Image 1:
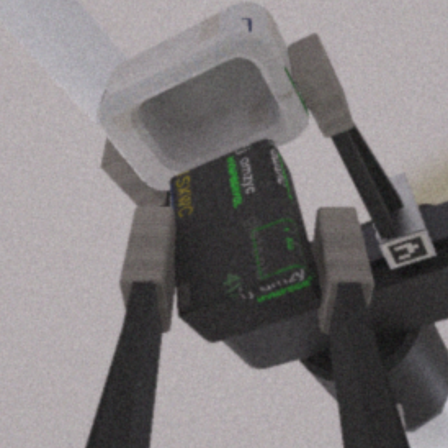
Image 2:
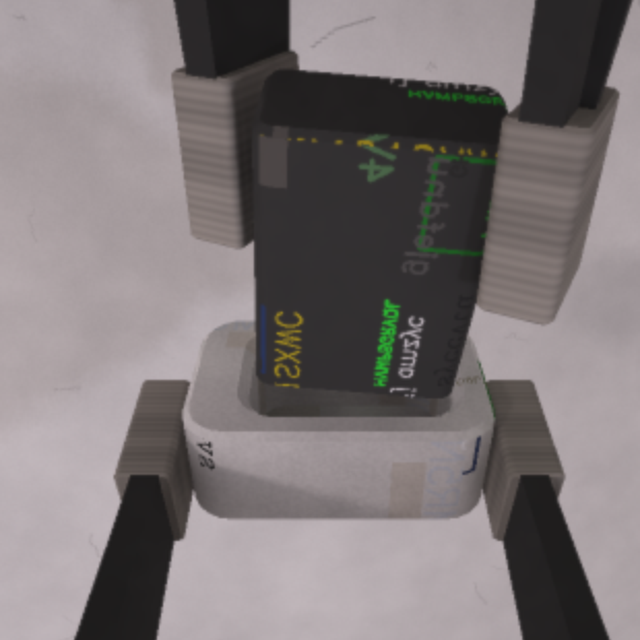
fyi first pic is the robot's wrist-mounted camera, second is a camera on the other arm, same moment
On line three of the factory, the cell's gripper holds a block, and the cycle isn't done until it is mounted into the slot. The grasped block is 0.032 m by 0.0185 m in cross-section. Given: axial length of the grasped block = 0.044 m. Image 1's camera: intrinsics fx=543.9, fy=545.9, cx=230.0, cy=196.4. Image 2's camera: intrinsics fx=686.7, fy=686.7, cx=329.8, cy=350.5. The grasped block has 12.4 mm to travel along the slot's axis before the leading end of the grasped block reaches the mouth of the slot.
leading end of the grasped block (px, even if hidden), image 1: [230, 175]
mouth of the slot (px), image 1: [208, 118]
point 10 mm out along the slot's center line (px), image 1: [207, 138]
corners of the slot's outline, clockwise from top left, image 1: [128, 111], [248, 53], [287, 124], [175, 172]
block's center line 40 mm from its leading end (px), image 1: [250, 295]
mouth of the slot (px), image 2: [350, 368]
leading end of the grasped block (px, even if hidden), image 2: [355, 355]
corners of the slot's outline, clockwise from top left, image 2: [256, 332], [440, 332], [458, 410], [244, 410]
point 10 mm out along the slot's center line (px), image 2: [351, 325]
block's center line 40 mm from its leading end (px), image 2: [381, 136]
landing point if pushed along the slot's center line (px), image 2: [353, 411]
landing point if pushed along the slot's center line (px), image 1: [230, 150]

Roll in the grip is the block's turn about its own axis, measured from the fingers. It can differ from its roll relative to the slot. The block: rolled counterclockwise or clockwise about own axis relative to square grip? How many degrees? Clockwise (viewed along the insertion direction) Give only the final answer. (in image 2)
counterclockwise, 24 deg

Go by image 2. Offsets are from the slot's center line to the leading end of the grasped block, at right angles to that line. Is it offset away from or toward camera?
Toward

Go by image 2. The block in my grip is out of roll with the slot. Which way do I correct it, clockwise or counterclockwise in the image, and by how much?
Counterclockwise, by 3°.

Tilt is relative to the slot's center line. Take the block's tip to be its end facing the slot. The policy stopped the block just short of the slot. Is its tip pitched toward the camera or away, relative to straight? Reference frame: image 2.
Its tip is pitched away from the camera.

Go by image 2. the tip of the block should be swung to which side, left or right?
right
